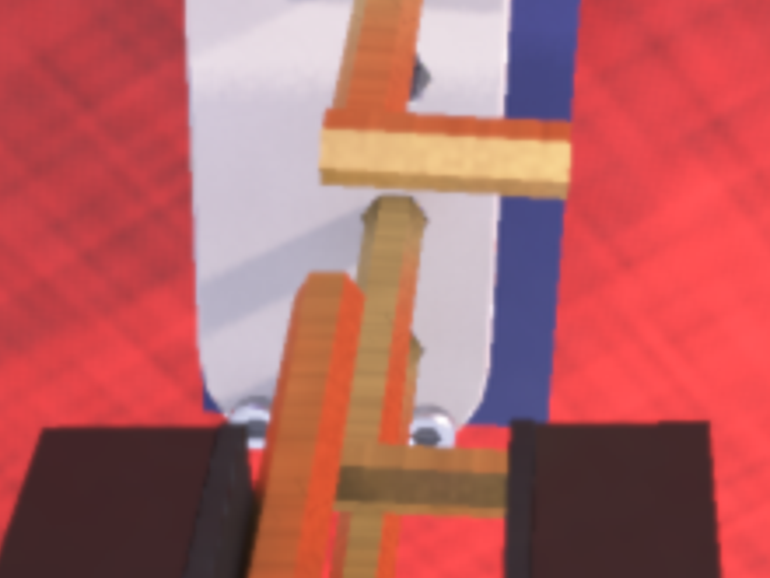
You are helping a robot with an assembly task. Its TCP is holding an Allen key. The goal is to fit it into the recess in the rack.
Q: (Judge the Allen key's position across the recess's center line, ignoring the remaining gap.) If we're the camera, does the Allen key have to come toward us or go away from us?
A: toward us

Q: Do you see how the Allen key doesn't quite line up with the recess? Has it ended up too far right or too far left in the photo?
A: It's ended up too far left.

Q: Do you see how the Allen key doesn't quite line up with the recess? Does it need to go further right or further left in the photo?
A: It needs to go further right.

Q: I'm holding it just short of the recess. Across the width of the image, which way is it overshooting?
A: To the left.
